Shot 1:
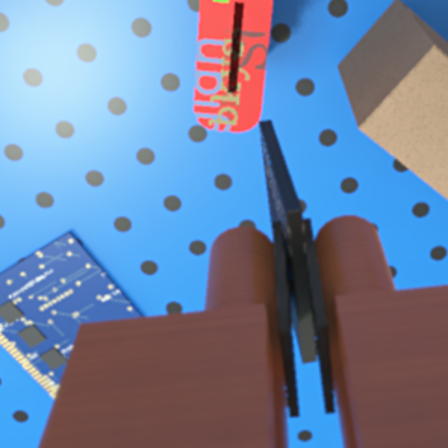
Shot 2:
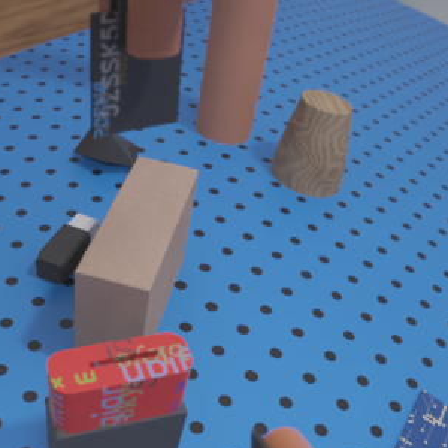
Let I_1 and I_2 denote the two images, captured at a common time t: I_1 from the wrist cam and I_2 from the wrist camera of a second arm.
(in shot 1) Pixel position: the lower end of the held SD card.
[272, 186]
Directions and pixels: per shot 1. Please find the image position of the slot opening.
[235, 48]
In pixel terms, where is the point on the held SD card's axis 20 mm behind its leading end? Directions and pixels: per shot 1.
[289, 246]
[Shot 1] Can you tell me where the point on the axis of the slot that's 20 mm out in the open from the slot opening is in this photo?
[234, 71]
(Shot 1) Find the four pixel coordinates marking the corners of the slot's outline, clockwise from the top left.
[234, 1], [244, 2], [236, 93], [227, 92]
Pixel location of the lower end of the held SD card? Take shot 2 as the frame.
[135, 128]
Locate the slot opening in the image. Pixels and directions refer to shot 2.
[124, 358]
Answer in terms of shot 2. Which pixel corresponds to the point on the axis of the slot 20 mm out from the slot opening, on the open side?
[128, 319]
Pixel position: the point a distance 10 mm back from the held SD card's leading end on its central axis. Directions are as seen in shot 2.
[136, 93]
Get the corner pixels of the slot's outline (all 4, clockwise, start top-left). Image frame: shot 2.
[88, 362], [156, 349], [159, 355], [90, 368]
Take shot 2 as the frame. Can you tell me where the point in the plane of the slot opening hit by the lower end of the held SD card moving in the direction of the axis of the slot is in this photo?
[116, 342]
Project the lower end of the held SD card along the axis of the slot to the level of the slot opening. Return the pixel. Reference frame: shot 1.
[264, 50]
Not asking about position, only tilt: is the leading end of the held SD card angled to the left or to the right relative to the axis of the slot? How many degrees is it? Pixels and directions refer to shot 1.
6° left
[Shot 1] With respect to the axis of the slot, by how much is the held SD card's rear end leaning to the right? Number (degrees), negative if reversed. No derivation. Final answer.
6
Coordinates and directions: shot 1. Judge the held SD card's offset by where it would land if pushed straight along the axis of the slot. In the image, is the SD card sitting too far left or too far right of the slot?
Right
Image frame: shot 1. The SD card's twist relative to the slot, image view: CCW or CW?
CCW
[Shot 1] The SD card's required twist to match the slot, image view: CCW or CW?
CW
